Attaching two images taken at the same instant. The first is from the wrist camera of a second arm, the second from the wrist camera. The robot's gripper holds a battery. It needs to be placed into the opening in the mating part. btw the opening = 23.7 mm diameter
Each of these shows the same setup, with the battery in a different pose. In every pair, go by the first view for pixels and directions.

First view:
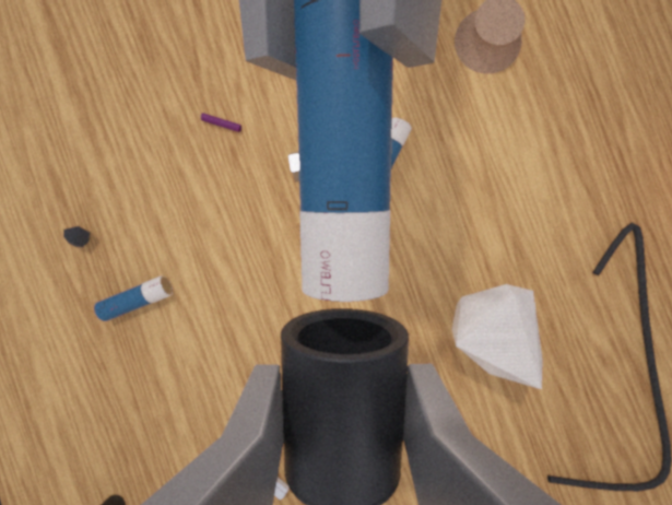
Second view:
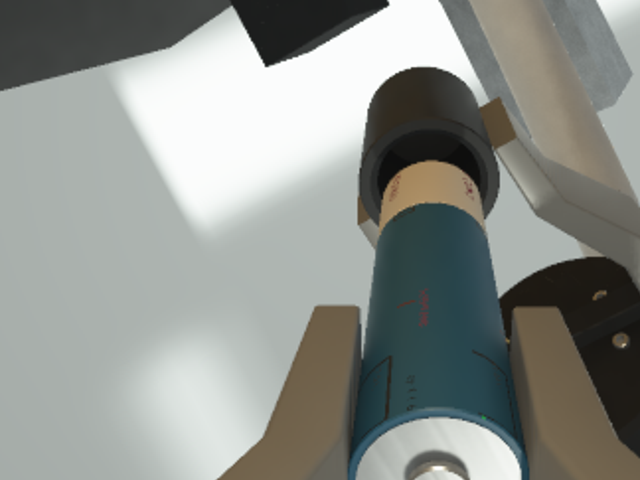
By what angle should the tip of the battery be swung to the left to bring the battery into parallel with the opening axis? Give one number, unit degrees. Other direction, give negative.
+1

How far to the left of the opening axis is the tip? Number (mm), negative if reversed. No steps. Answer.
0.0
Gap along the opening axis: 10.5 mm

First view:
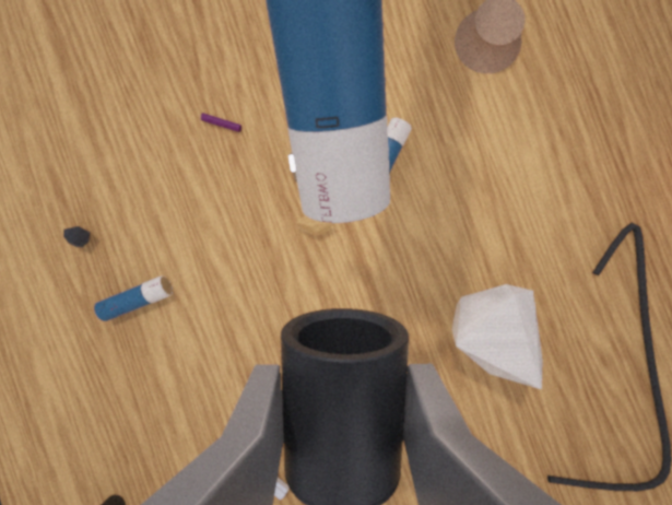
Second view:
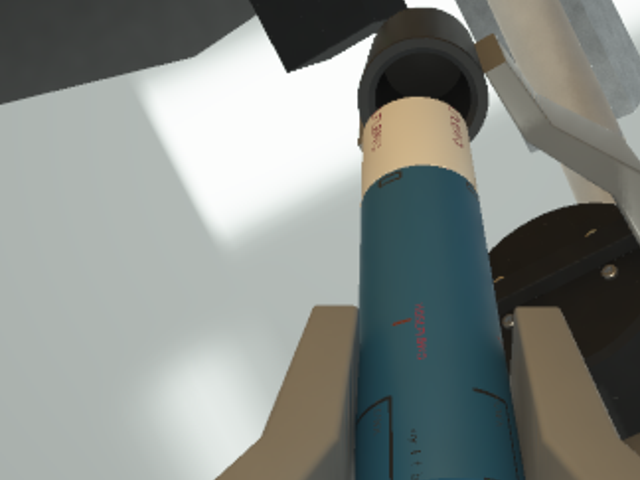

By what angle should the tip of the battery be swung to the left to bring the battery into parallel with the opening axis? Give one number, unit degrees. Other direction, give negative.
+7

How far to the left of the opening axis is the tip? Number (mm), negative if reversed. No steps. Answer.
+0.1
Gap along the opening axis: 31.1 mm

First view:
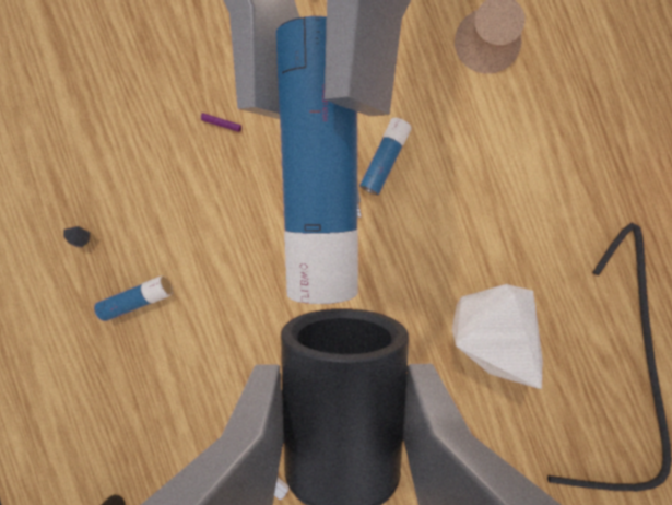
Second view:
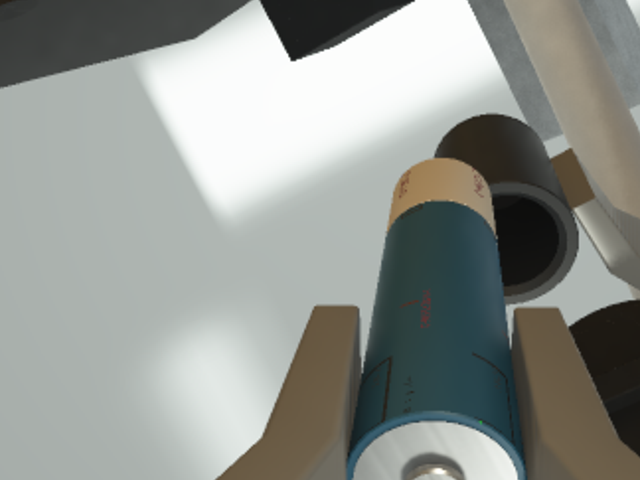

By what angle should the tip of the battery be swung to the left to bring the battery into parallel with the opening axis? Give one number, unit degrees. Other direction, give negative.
+1

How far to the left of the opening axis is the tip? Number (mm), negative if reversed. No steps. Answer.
+6.1
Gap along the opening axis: 3.3 mm

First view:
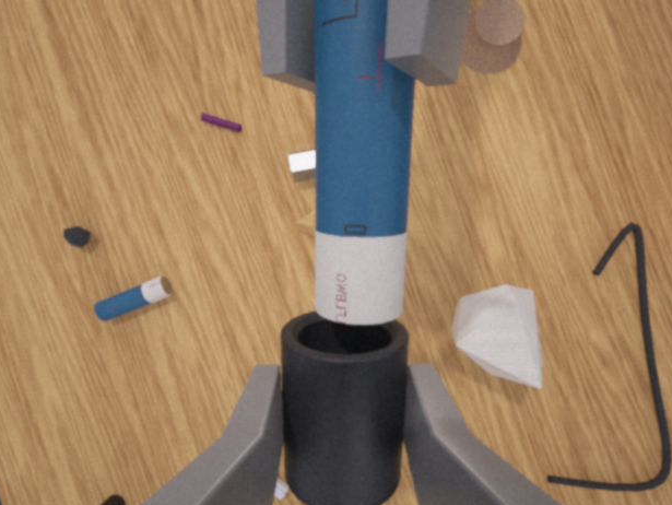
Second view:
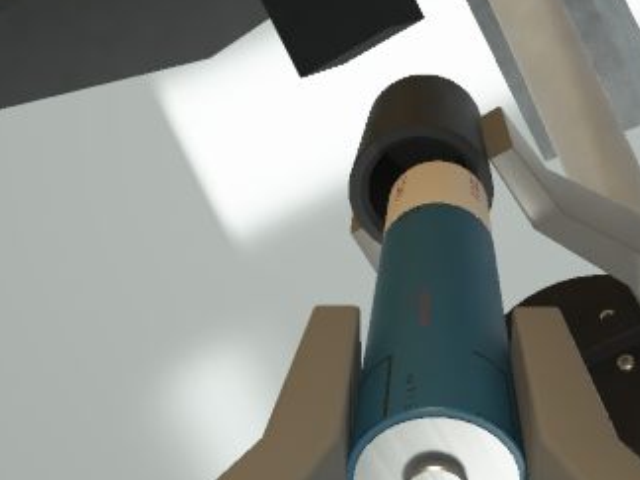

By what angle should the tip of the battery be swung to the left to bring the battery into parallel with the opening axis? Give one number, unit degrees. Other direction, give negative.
0

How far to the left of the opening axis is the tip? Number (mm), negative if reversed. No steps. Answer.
-3.4
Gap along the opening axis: 6.3 mm

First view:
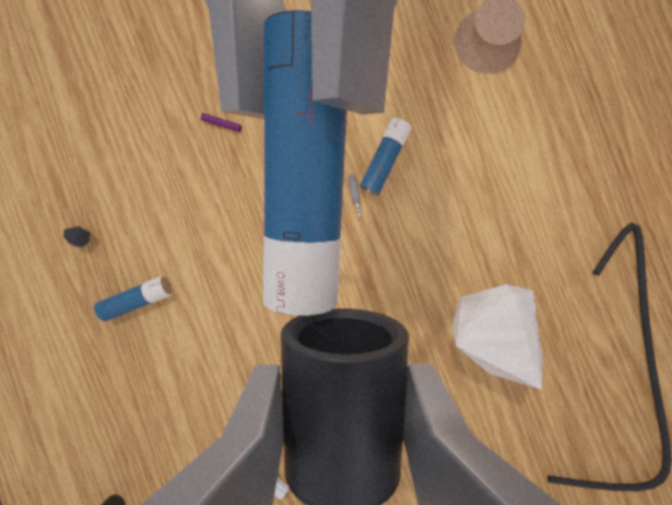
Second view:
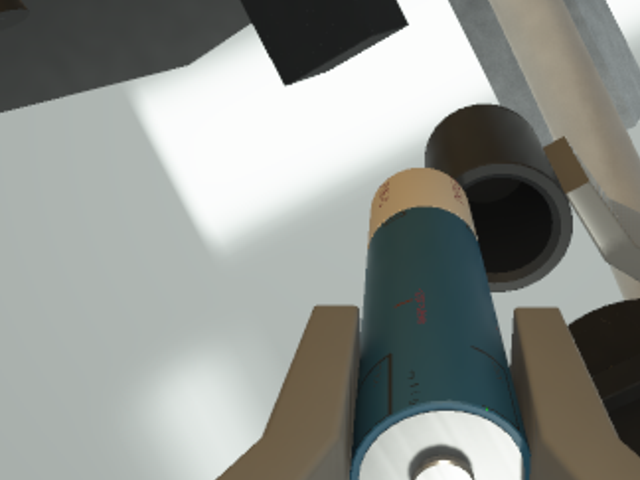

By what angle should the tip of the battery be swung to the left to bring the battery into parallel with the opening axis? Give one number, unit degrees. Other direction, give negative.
-2

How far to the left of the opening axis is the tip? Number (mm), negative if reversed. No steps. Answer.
+11.7
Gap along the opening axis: 2.2 mm
